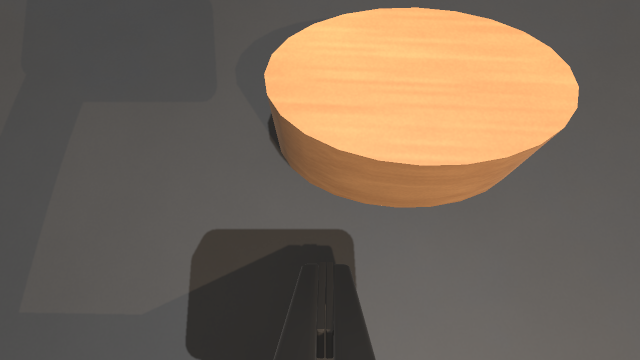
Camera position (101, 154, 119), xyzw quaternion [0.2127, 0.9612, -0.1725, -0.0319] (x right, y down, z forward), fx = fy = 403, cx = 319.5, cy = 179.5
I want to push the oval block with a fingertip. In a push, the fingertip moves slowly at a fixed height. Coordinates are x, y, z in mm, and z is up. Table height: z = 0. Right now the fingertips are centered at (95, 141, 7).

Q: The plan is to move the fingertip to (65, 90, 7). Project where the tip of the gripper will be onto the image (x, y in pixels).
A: (341, 87)

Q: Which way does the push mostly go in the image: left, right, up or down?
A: up

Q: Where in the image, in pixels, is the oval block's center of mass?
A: (406, 114)

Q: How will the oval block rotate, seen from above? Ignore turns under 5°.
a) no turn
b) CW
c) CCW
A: b
